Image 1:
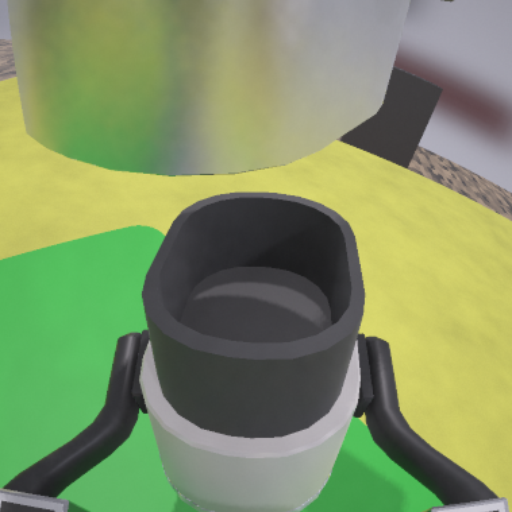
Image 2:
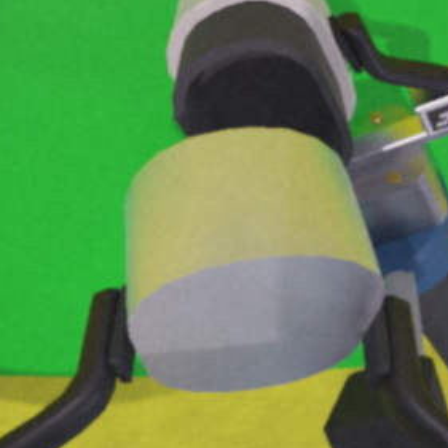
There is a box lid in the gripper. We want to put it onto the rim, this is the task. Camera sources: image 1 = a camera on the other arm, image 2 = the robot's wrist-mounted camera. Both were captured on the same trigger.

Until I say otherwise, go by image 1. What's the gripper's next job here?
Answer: Swing the box lid's rear end 5° to the left and 8° further from the camera, pivoting on its leading end. Twist it 28° anticlockwise, as seen from its rear end. Move the box lid 7 mm to the right and 1 mm nearer to the camera. Then push it straight on.
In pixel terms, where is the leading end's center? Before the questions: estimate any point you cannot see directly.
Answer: (219, 85)
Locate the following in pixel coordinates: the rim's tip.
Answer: (259, 252)
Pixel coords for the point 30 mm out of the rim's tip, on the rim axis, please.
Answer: (266, 82)
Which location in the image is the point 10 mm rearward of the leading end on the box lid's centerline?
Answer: (225, 21)
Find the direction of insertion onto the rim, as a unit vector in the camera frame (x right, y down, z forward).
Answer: [-0.02, 0.73, 0.68]
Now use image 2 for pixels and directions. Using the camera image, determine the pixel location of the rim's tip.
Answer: (267, 130)
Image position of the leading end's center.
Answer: (238, 231)
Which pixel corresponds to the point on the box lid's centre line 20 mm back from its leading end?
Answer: (253, 319)
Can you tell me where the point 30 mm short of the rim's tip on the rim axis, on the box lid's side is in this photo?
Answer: (271, 226)
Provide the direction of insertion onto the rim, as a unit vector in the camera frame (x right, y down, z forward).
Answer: [-0.01, -0.83, 0.55]
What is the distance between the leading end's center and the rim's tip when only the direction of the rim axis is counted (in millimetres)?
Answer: 29 mm
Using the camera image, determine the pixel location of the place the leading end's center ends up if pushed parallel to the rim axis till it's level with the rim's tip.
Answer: (239, 138)
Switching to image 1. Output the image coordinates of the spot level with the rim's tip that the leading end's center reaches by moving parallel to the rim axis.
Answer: (221, 247)
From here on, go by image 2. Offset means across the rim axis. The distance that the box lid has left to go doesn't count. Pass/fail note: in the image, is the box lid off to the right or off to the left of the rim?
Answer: Off to the left
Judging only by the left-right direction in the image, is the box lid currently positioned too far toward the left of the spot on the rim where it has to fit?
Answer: Yes
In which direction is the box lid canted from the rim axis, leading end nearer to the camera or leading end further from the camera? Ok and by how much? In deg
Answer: Nearer, 4°
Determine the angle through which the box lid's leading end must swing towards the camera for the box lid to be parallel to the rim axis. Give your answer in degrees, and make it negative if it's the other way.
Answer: -4
